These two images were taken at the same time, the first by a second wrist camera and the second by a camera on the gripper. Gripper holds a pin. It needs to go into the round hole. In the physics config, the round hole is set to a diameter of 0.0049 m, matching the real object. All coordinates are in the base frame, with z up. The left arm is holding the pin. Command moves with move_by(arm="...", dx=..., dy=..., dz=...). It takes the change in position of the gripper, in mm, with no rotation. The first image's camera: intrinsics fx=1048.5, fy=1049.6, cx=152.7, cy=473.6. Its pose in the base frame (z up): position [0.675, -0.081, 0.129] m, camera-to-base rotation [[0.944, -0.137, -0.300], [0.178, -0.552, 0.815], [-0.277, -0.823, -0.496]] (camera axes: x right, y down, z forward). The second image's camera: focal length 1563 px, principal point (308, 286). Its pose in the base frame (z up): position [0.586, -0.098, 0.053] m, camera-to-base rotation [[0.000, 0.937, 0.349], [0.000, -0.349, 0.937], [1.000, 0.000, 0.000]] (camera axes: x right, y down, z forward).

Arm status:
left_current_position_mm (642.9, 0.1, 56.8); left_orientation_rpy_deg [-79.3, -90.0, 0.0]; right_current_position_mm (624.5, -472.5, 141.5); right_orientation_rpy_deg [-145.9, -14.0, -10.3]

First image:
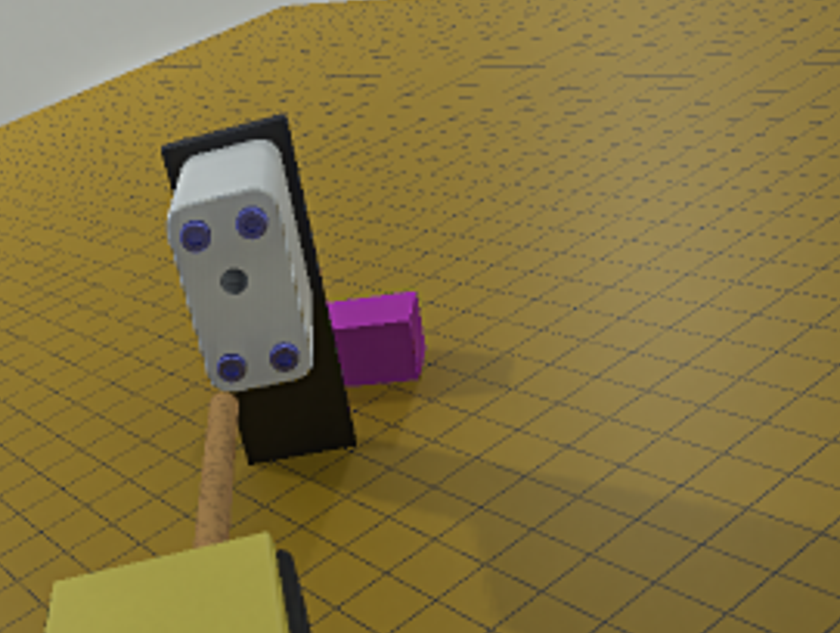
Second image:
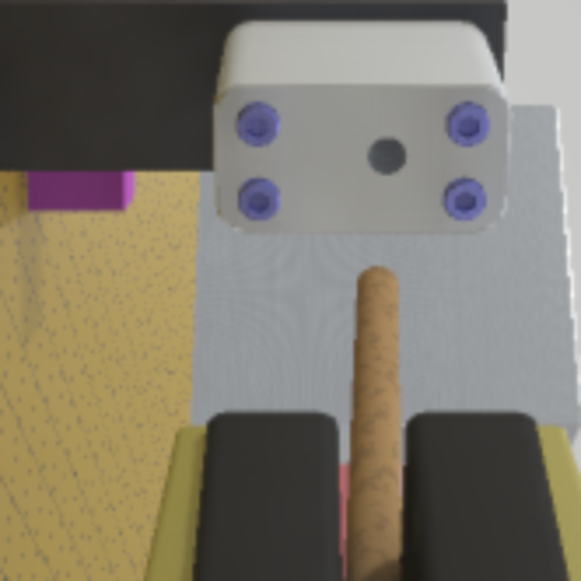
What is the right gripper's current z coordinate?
141.5
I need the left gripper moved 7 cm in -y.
move_by(arm="left", dx=0.0, dy=-70.0, dz=0.0)
